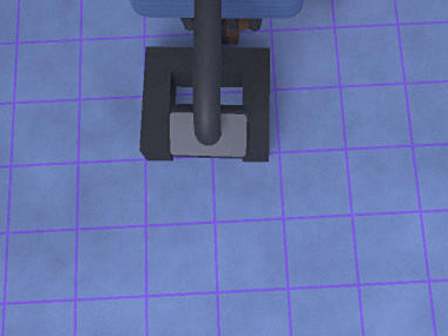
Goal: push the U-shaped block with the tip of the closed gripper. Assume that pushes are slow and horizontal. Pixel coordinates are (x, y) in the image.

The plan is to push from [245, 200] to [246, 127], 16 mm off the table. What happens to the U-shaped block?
It slides, and turns counterclockwise by about 15° (seen from above).
